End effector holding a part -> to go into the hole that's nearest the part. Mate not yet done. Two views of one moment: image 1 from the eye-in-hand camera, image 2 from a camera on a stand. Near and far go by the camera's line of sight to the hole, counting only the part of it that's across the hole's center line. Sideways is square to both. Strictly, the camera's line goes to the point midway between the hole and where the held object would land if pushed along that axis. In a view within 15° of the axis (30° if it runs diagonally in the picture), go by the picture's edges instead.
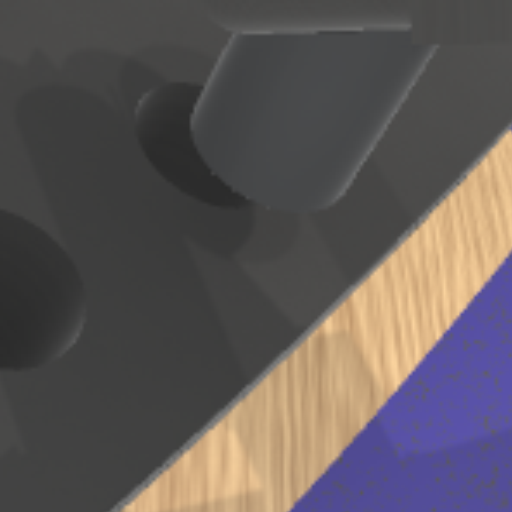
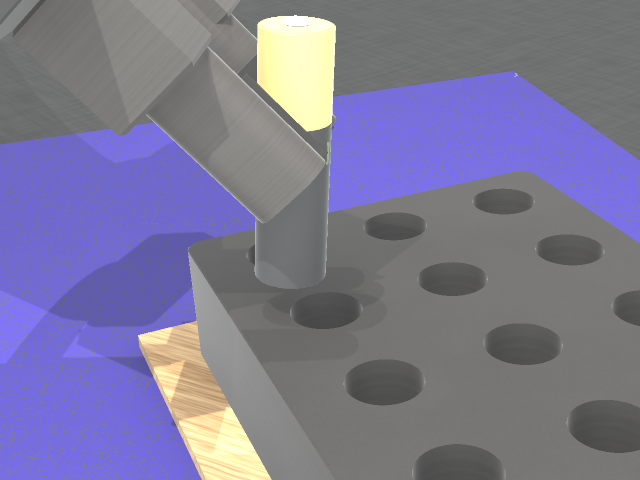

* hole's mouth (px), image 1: [209, 143]
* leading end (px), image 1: [269, 150]
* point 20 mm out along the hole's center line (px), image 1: [292, 25]
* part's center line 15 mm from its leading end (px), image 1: [329, 46]
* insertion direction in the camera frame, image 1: [-0.36, 0.68, 0.64]
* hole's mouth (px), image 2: [326, 310]
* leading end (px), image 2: [290, 273]
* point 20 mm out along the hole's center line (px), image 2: [321, 241]
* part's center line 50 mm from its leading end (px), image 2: [295, 86]
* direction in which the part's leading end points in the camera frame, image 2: [-0.03, 0.91, 0.42]
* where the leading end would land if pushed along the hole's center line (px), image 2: [292, 306]
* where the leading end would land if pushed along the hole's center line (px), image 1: [227, 205]
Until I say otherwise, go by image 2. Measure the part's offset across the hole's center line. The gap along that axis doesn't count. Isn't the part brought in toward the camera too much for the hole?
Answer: No
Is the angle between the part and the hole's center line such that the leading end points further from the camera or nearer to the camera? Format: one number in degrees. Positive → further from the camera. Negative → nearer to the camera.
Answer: -2
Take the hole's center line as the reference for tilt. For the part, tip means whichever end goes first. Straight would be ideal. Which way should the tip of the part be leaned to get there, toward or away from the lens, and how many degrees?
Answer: Away from the lens, 2°
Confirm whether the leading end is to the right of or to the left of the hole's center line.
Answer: left
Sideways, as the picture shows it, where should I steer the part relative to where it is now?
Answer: Further right
